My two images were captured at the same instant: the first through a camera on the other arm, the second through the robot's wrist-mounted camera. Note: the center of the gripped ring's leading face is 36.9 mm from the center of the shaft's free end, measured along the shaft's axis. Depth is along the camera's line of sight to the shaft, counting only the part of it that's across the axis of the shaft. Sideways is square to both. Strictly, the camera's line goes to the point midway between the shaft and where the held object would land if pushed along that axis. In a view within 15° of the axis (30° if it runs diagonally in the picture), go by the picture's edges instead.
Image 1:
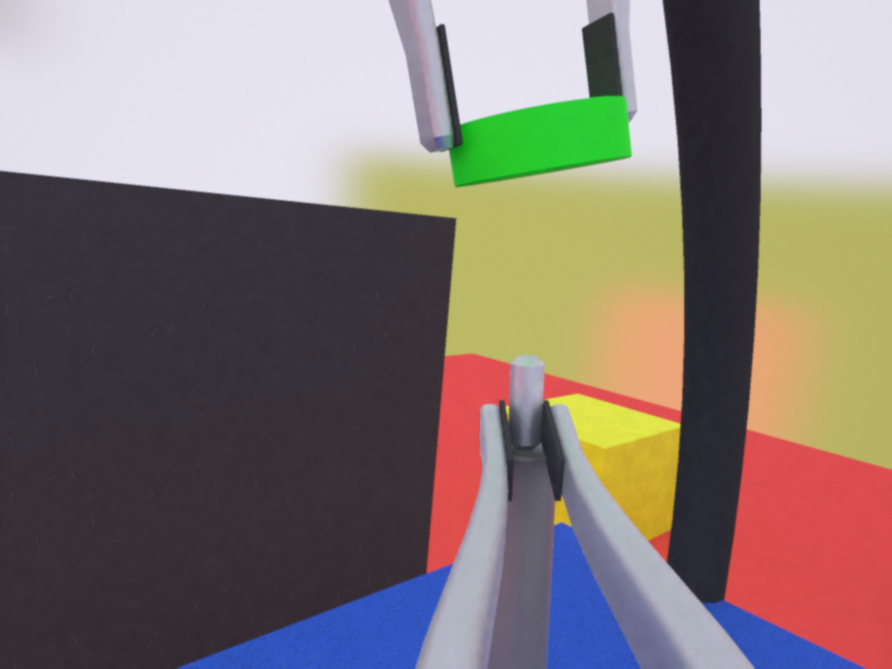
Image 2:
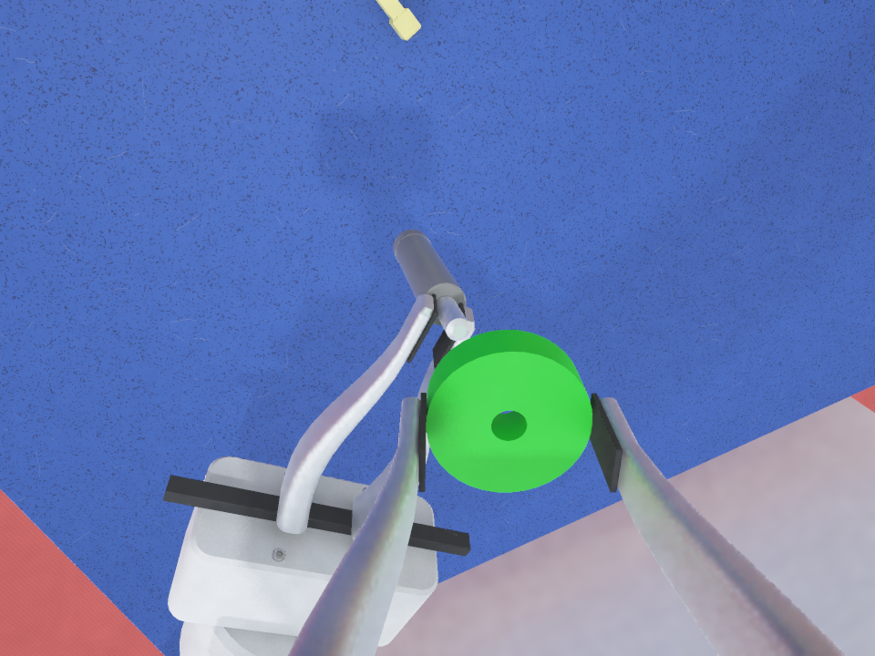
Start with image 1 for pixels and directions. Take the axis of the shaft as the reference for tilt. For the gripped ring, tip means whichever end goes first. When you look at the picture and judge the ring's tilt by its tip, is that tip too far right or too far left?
The tip is too far right.
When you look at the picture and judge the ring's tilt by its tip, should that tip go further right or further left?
The tip should go further left.
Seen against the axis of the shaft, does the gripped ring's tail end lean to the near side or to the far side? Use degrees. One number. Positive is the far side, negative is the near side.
-6
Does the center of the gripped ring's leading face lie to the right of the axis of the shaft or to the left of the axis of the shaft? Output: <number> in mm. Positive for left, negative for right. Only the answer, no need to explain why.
-1.1
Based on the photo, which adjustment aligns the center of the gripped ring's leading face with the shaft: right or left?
Left
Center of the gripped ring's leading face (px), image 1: (541, 172)
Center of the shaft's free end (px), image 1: (527, 356)
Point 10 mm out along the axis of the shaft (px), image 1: (529, 308)
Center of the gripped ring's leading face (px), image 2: (504, 399)
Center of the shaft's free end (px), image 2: (459, 331)
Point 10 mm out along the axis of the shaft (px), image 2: (468, 347)
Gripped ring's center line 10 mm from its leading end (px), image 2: (508, 423)
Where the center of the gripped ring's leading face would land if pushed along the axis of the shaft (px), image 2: (464, 331)
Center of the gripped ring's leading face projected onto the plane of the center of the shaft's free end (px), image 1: (533, 356)
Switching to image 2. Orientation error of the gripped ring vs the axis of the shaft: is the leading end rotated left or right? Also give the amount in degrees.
Right, 10 degrees
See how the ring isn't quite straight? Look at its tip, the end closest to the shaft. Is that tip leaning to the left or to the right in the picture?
Right
